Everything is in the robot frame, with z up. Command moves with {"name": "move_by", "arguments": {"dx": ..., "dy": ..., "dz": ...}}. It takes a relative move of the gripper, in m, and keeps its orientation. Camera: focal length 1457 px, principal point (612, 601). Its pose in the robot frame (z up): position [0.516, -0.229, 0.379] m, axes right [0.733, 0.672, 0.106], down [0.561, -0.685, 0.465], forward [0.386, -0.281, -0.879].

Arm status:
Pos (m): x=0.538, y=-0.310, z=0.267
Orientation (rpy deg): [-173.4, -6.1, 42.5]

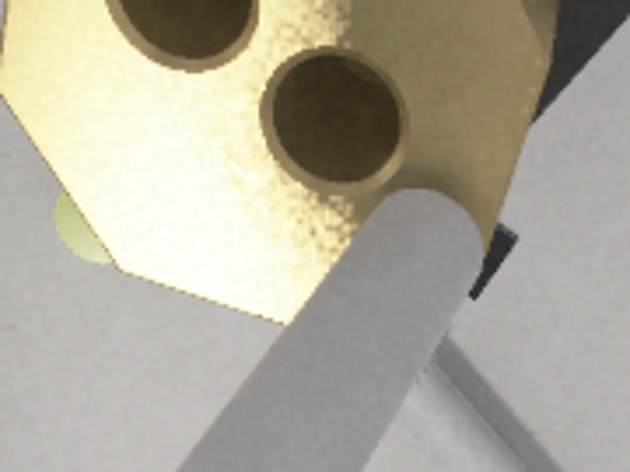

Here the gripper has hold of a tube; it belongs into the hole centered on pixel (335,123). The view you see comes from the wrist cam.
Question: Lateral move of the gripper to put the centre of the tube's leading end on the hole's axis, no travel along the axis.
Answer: {"name": "move_by", "arguments": {"dx": -0.020, "dy": 0.003, "dz": 0.001}}
